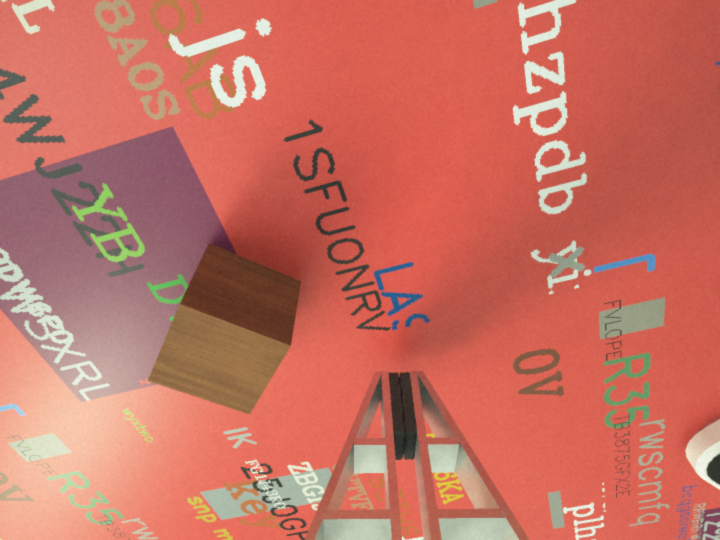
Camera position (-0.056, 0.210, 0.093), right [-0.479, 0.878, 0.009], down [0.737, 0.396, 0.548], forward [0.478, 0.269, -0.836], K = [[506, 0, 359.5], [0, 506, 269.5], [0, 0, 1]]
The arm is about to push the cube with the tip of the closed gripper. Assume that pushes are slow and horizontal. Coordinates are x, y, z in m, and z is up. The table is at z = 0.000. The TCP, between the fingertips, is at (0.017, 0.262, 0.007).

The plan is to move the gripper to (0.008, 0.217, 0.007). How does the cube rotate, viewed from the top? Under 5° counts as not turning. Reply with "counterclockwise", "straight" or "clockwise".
counterclockwise

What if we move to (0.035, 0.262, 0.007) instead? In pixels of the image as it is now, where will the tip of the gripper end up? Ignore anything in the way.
(362, 427)
